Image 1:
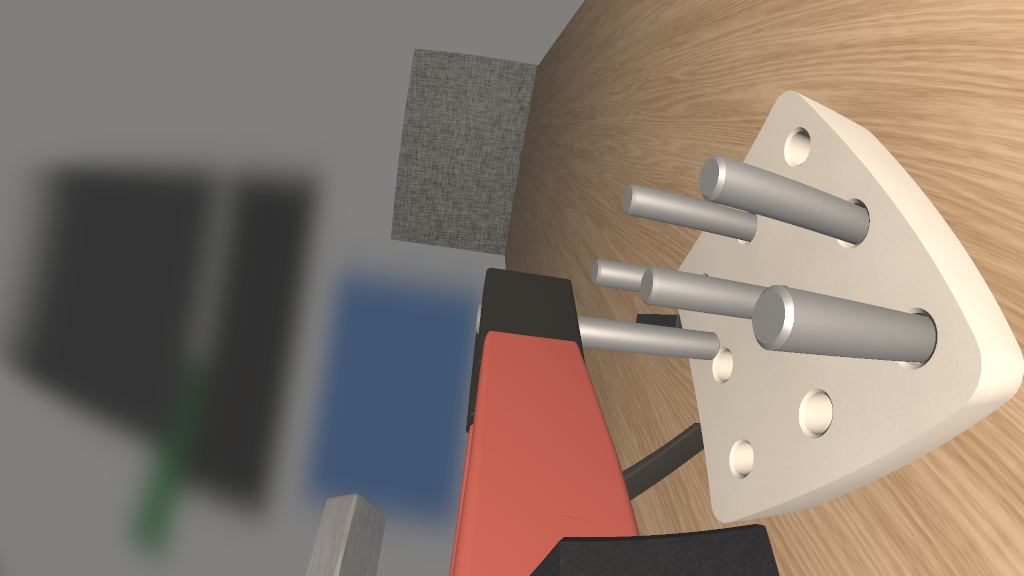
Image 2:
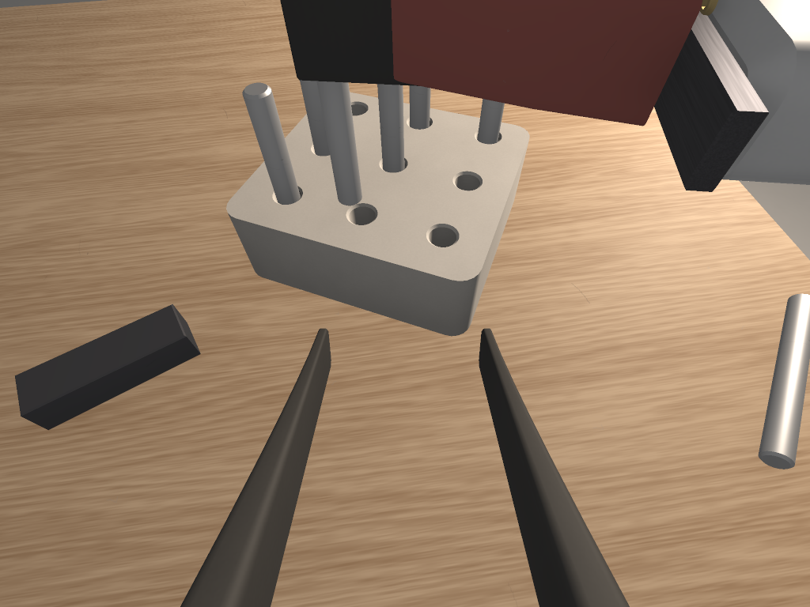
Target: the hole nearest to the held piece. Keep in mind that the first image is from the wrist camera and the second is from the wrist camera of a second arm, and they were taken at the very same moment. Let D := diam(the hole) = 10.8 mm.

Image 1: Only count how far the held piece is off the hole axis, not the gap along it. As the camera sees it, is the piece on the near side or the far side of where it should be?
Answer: the far side
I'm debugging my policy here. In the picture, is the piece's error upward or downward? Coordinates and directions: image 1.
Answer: Upward
